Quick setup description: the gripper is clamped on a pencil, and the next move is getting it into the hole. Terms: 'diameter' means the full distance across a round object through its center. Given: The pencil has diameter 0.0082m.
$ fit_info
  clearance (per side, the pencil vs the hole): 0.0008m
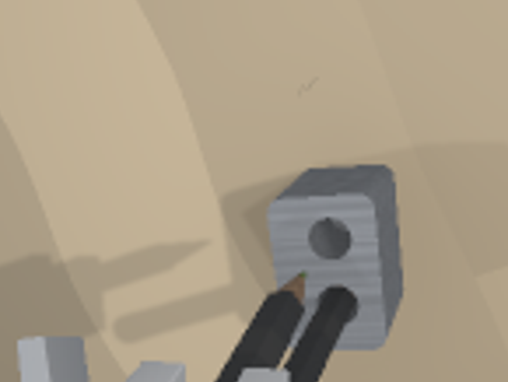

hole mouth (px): (329, 239)
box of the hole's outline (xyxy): [308, 218, 351, 259]
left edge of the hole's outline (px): (308, 239)
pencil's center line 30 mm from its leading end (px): (269, 335)
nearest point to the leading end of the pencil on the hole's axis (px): (303, 276)
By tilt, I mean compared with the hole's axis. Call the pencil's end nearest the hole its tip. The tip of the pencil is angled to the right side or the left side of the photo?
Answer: It is angled to the left side.
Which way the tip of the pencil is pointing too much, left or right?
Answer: It points too much to the left.
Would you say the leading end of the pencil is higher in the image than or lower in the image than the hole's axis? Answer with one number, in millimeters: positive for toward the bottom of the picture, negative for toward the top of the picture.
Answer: -1
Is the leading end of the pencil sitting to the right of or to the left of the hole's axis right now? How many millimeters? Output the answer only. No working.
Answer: 0 mm
